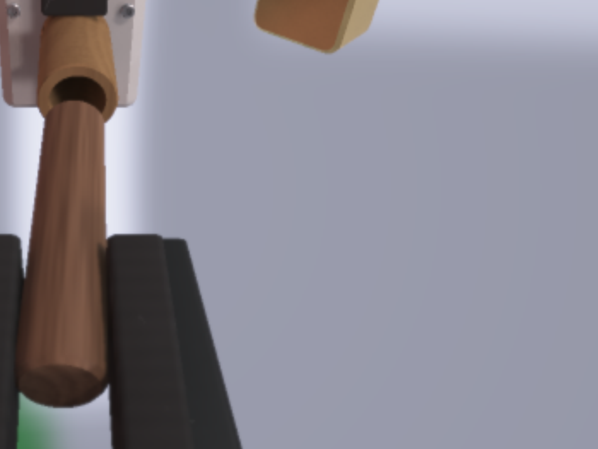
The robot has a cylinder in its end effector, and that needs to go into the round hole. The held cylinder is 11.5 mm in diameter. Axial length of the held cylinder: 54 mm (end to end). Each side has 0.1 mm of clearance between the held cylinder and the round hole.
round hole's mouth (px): [77, 101]
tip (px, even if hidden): [74, 124]
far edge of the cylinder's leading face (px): [75, 144]
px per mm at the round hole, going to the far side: 4.2
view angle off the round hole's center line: 33 degrees
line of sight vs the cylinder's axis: 35 degrees
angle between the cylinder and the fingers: 6 degrees

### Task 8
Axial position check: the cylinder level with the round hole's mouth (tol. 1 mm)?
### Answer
no
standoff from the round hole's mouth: 9.9 mm
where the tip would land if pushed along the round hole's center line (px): [73, 95]

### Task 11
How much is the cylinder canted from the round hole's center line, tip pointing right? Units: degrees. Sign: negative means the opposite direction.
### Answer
3

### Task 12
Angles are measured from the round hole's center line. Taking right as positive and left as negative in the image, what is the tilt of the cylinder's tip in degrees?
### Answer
3°

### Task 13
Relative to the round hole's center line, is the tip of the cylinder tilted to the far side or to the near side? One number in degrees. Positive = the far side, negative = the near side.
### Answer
0

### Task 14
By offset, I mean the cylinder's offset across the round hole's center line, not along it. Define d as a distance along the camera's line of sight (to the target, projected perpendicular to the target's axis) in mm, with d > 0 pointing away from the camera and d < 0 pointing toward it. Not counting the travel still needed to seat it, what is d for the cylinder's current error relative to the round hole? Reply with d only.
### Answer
-1.3

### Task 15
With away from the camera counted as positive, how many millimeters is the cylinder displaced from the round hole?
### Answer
-1.3 mm
